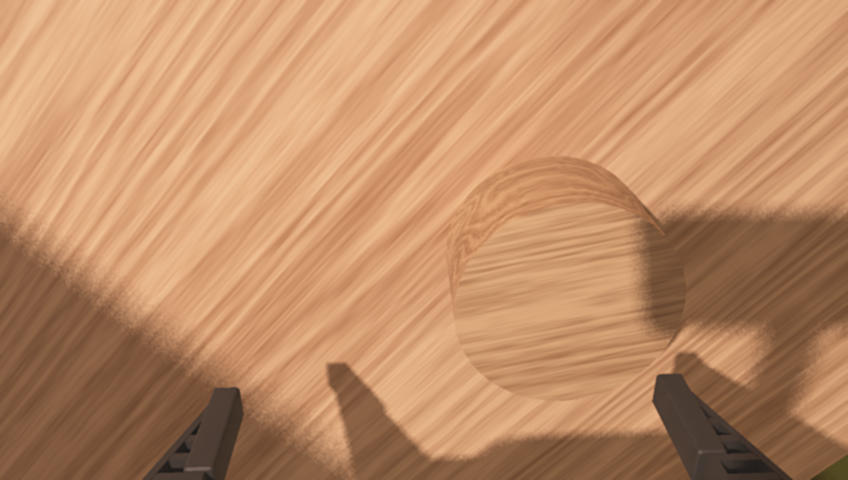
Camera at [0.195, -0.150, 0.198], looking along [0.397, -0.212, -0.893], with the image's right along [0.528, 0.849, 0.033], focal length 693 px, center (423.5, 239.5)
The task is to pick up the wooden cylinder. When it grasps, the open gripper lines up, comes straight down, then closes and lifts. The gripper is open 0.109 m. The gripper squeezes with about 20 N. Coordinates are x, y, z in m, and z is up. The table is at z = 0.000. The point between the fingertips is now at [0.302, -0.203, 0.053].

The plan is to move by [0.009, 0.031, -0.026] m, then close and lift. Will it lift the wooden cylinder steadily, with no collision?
Yes.

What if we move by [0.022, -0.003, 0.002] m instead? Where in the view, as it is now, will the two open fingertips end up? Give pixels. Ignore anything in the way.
[281, 462] and [675, 449]

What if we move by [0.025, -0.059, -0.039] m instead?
[175, 448] and [489, 437]

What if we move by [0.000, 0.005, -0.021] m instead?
[270, 345] and [645, 334]
